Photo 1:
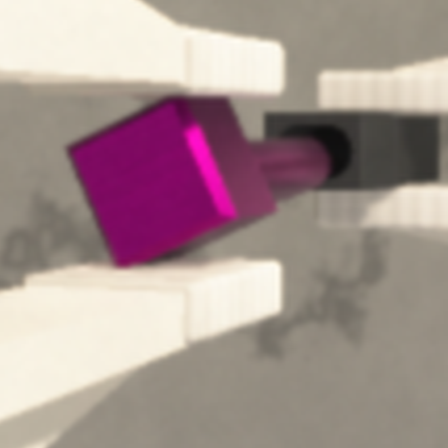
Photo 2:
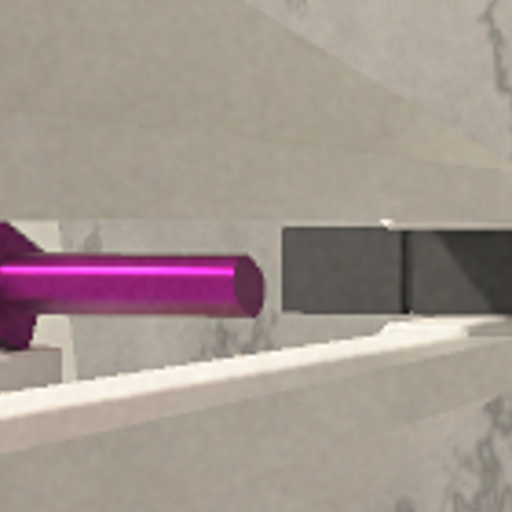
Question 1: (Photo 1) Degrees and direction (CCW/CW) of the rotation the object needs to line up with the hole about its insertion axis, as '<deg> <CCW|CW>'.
24 CW
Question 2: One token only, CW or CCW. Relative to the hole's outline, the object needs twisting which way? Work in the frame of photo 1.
CW
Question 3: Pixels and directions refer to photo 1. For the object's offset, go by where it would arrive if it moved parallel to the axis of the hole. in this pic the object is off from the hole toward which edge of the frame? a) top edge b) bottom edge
b
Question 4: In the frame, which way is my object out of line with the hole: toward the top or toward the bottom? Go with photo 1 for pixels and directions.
bottom
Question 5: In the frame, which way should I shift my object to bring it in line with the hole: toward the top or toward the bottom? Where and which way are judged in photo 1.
top
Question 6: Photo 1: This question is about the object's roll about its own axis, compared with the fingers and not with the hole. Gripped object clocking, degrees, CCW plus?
+25°
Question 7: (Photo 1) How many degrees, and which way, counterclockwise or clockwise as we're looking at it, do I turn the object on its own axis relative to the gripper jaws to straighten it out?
25 degrees clockwise
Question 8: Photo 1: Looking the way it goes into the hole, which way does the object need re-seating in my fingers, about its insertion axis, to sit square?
Clockwise
